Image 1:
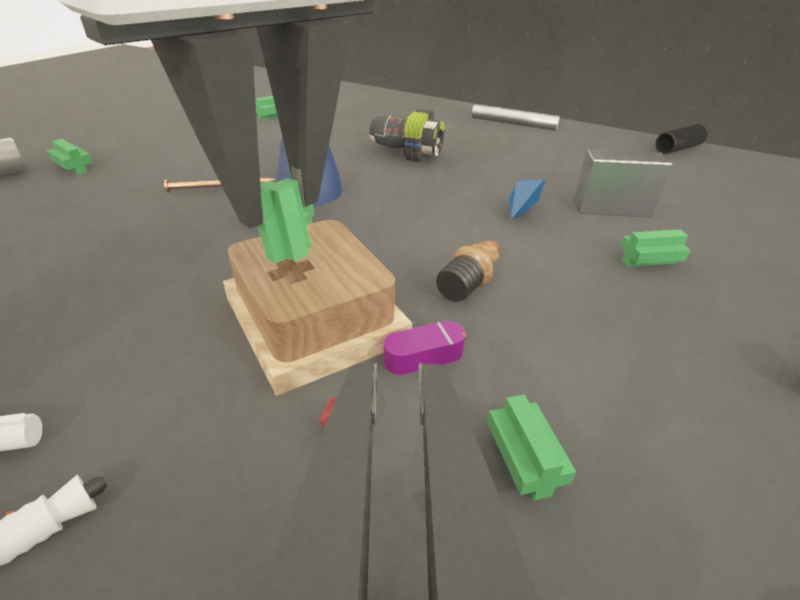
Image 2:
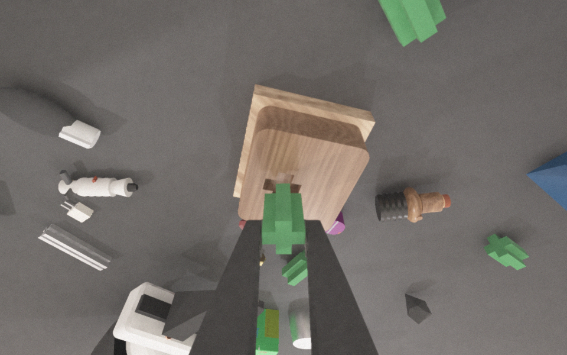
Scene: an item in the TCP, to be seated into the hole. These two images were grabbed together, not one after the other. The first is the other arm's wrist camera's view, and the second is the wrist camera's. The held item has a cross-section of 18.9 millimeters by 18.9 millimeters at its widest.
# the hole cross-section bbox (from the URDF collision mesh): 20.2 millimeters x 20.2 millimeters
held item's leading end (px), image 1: [289, 253]
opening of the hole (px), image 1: [290, 270]
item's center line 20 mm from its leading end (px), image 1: [278, 210]
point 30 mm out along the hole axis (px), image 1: [282, 210]
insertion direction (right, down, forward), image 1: [-0.02, 0.79, 0.61]
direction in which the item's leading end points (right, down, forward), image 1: [0.11, 0.87, 0.49]
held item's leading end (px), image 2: [282, 198]
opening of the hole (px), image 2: [281, 187]
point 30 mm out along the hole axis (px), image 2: [281, 231]
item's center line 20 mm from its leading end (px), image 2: [283, 223]
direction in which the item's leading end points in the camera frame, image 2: [-0.01, -0.51, 0.86]
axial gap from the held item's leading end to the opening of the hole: 8.7 mm
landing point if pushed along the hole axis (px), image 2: [282, 187]
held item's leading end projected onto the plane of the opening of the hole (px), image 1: [292, 269]
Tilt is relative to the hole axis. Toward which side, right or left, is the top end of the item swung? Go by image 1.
left
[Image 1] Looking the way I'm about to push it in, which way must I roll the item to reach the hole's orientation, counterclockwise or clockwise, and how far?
Clockwise, 14°.
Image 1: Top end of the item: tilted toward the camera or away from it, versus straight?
Away
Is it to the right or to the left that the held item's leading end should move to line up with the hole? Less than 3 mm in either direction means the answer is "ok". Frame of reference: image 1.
ok
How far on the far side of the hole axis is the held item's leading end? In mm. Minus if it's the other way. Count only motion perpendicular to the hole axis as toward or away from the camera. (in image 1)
0.2
